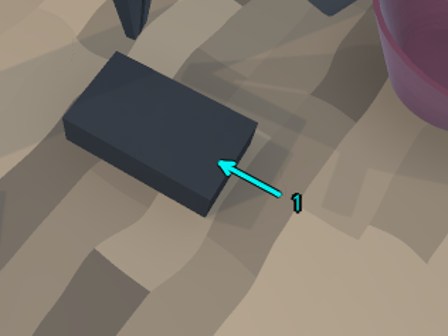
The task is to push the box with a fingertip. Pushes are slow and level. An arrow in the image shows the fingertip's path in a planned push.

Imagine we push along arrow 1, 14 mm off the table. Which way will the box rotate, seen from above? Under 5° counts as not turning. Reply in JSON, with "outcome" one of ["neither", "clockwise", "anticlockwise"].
{"outcome": "neither"}
